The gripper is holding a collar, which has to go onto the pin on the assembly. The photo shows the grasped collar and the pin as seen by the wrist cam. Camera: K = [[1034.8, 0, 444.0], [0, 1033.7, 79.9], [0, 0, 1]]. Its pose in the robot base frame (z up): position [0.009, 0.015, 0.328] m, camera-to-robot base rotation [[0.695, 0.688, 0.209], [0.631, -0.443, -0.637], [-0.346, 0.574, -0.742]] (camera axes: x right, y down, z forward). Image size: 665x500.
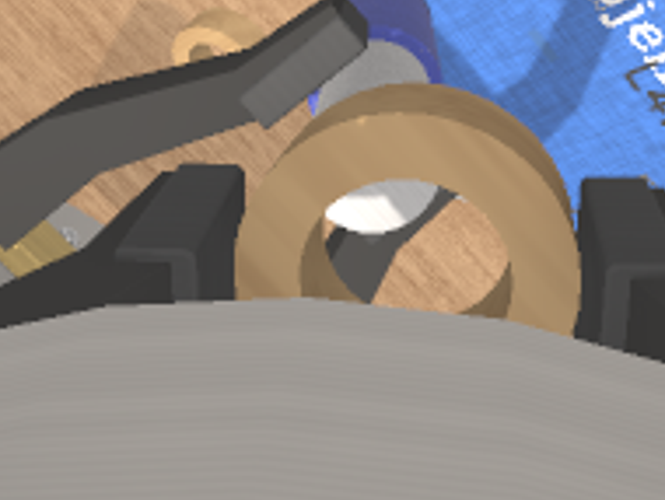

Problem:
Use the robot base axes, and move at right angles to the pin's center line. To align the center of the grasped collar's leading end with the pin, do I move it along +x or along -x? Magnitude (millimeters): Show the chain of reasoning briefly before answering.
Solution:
Move right ≈ -7.0 mm, along [0.70, 0.60, -0.38]
Move to the far side ≈ 1.8 mm, along [0.71, -0.59, 0.38]
x: -7.0 × 0.7 + 1.8 × 0.71 = -3.6 mm
Answer: 3.6 mm -x
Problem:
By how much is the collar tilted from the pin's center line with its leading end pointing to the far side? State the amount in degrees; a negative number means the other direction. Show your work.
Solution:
If it were straight, the collar would be seen about 23° from end-on
It's seen about 22° from end-on
Its tail end leans 23 - 22 = 1° to the near side, so its leading end points to the far side
Answer: 1
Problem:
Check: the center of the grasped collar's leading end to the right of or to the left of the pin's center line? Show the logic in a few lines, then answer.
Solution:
Leading end at [417, 232], pin at [371, 168]
Gap along the axis ≈ 32.6 mm
Pushed straight on, it lands at [413, 158]
Its miss has a component of 41.5 px right
Scale that way ≈ 5.93 px/mm
Offset = 41.5 / 5.93 = 7.0 mm
Answer: right
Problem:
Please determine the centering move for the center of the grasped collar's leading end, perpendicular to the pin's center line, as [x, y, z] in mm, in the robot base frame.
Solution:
[-3.7, -5.2, 3.4]
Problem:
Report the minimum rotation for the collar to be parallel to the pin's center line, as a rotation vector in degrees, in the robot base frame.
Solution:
[-4, 5, -3]
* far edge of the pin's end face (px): [372, 232]
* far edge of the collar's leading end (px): [416, 373]
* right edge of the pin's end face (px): [440, 167]
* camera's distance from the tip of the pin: 17.6 cm
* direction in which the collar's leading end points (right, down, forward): [0.07, -0.22, 0.97]
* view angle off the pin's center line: 19°
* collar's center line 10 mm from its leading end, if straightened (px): [419, 262]
